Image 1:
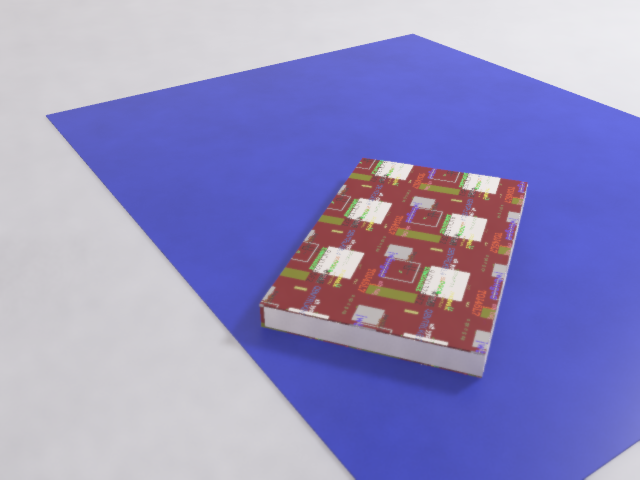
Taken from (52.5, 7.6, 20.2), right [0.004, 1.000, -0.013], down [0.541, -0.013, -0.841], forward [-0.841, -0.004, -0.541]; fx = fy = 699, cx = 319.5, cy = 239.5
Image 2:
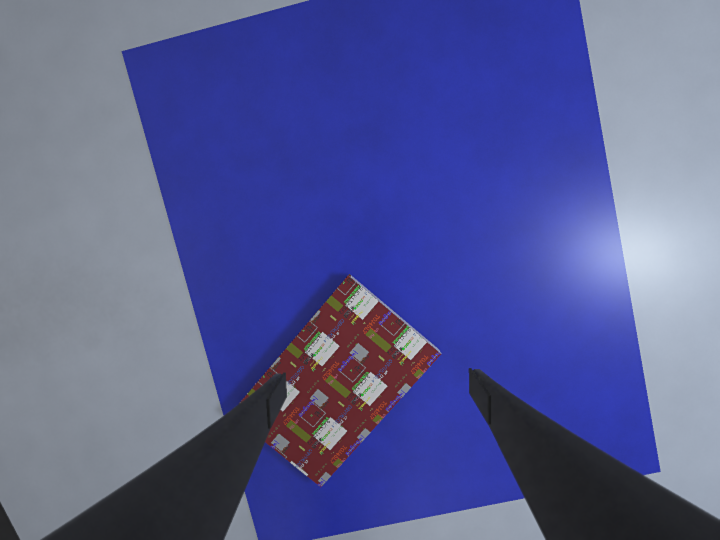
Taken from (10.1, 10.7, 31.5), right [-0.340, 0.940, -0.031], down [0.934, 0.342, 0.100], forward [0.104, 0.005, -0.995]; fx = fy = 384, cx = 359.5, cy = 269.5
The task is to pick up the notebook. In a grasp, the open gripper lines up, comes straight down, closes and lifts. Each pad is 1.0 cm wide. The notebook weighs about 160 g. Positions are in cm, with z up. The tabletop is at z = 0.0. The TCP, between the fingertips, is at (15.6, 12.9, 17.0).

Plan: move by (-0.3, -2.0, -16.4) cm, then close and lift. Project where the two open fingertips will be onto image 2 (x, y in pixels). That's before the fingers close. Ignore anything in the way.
(308, 293) and (395, 290)

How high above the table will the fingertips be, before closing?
0.6 cm

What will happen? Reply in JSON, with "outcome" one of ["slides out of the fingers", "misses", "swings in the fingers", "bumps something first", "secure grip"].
{"outcome": "slides out of the fingers"}
